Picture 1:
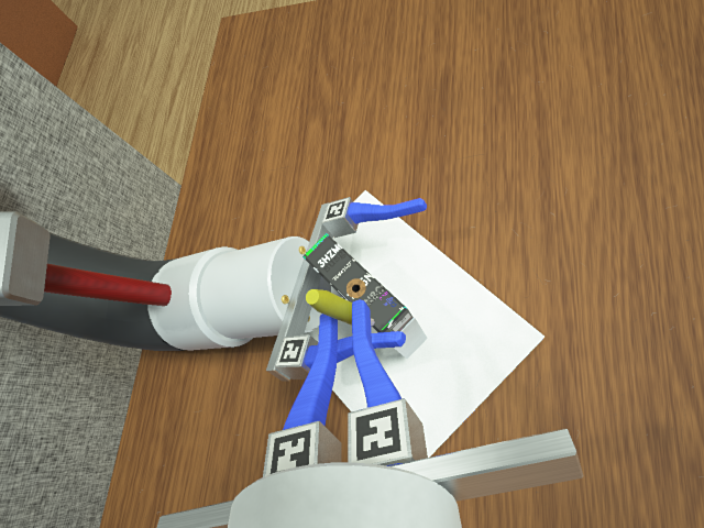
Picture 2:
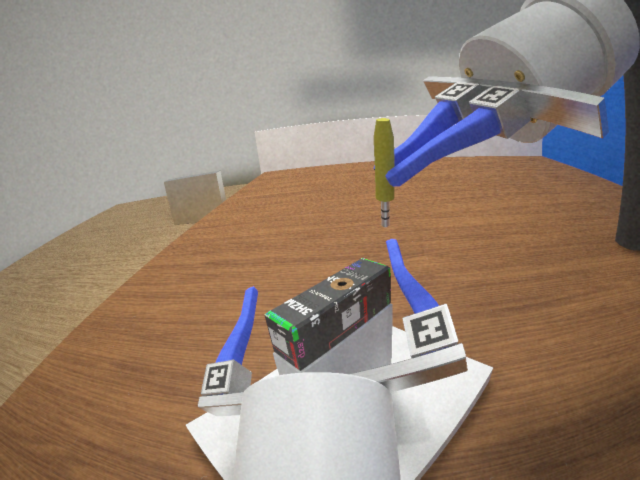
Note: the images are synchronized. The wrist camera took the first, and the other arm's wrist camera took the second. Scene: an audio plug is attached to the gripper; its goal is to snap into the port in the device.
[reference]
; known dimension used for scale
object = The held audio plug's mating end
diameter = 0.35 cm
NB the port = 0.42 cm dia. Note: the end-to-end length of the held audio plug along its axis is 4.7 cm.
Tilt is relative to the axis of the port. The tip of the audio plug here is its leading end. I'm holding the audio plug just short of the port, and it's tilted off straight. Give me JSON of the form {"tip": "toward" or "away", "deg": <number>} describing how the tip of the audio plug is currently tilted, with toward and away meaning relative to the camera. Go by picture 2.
{"tip": "away", "deg": 11.5}
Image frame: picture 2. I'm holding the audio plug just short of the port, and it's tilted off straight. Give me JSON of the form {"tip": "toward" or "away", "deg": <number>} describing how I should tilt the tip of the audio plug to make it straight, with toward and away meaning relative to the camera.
{"tip": "toward", "deg": 11.5}
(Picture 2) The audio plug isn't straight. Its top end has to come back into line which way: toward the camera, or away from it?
away
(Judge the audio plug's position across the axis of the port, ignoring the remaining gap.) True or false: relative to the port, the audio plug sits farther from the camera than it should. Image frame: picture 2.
True
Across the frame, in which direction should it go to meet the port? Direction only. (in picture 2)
left
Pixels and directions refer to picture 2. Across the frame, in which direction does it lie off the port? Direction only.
right
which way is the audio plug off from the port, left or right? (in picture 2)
right
